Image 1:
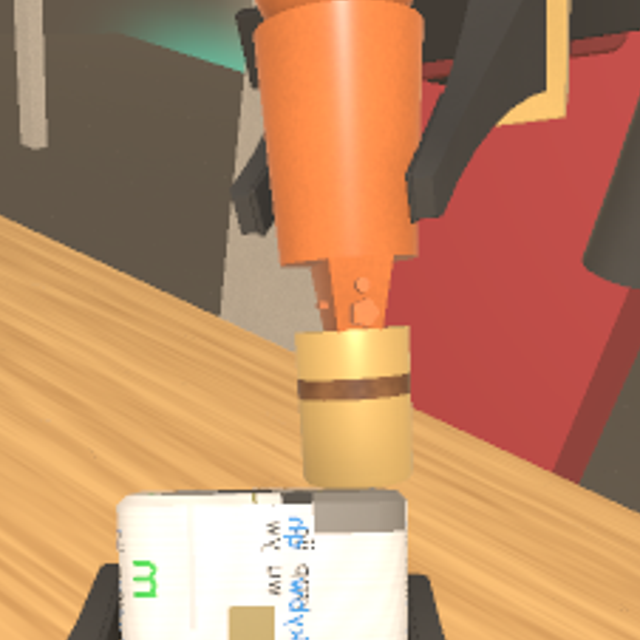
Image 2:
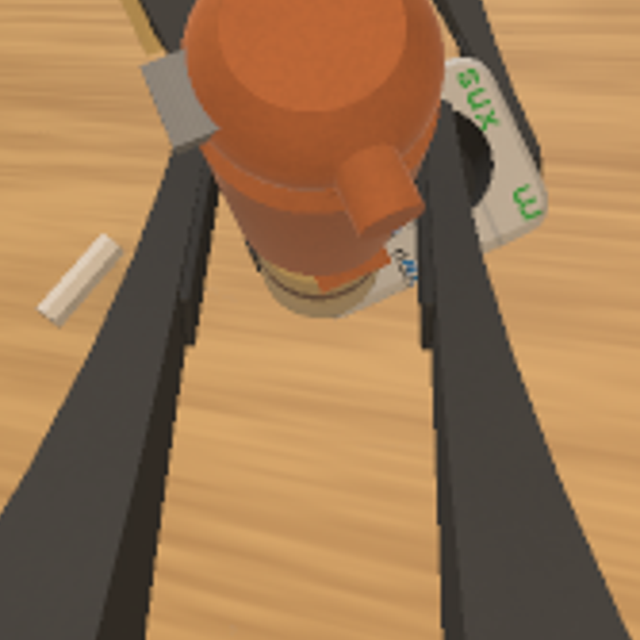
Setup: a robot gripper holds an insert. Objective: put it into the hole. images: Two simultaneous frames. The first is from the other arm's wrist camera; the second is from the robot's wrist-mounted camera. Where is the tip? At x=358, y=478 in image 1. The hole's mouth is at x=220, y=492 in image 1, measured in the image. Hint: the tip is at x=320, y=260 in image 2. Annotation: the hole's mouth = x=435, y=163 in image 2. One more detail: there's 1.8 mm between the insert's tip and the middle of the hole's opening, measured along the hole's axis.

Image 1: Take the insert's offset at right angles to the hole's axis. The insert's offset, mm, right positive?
22.8 mm

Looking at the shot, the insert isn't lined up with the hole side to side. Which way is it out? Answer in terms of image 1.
Right

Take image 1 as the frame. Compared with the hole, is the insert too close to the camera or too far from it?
Too far

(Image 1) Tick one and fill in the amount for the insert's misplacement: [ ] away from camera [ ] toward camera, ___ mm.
Away from camera, 8.7 mm

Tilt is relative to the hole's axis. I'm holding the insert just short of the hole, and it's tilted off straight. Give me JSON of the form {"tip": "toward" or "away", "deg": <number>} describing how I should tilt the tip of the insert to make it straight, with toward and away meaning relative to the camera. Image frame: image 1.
{"tip": "toward", "deg": 10.0}

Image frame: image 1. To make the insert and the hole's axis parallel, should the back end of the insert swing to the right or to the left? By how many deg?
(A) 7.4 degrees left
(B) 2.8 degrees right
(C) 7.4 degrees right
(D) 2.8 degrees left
B

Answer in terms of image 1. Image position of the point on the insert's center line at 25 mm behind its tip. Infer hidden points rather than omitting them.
x=351, y=327

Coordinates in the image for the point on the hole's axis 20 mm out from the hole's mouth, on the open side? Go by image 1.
x=217, y=365

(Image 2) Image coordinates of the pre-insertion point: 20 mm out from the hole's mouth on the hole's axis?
x=449, y=142

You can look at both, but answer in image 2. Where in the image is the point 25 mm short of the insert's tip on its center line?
x=318, y=214

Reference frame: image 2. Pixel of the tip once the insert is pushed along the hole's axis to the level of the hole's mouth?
x=320, y=260

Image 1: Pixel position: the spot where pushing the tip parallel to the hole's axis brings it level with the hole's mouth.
x=358, y=488

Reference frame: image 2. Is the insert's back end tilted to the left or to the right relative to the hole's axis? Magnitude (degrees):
0.6 degrees left

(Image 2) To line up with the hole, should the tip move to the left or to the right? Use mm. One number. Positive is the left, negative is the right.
-18.6

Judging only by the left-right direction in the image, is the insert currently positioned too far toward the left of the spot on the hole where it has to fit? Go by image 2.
Yes
